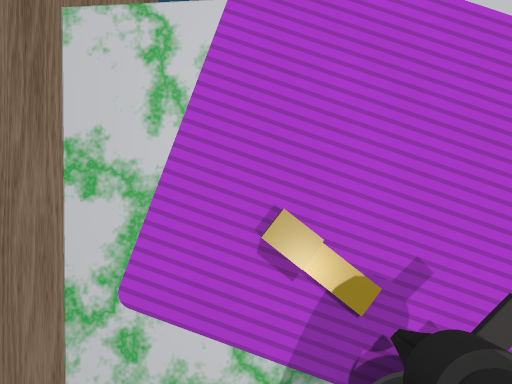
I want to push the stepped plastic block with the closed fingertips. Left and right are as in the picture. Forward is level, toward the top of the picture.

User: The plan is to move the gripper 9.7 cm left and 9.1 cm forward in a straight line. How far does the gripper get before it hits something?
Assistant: About 8.5 cm
